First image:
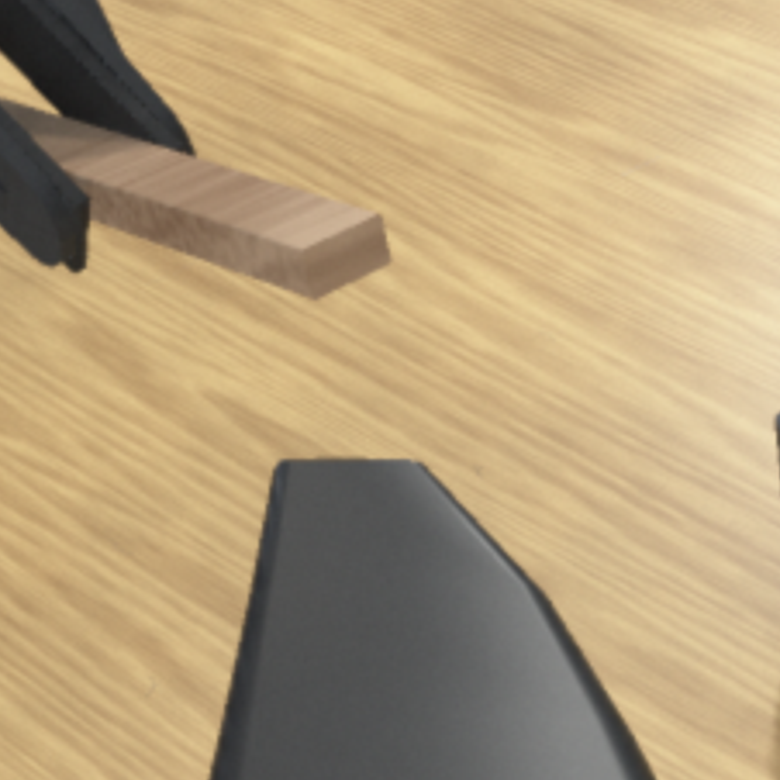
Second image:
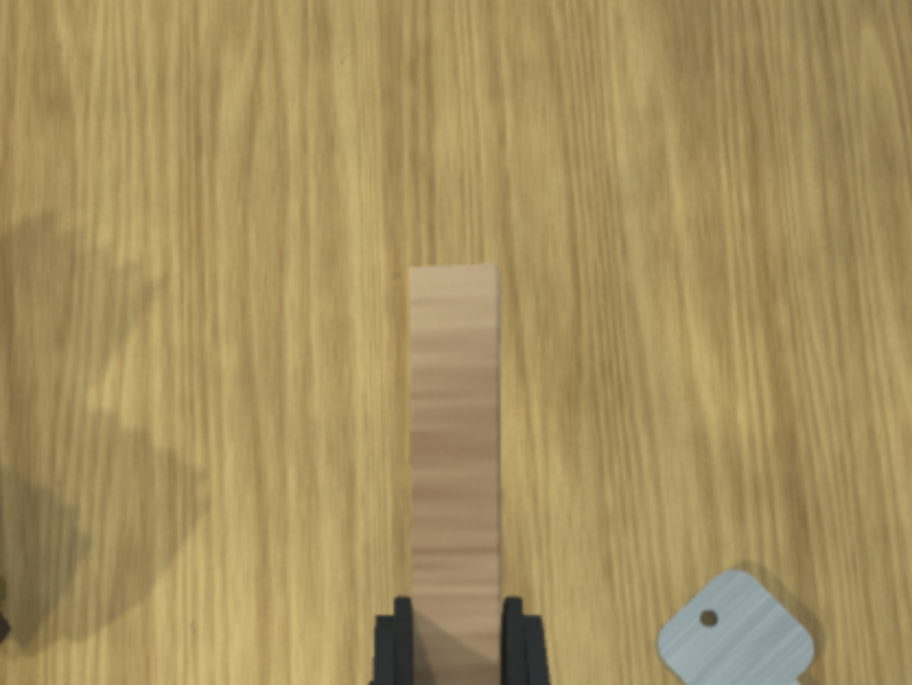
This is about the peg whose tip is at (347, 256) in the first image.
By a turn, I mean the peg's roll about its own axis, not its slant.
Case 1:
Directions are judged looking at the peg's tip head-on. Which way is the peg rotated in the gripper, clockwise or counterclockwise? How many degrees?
7° clockwise
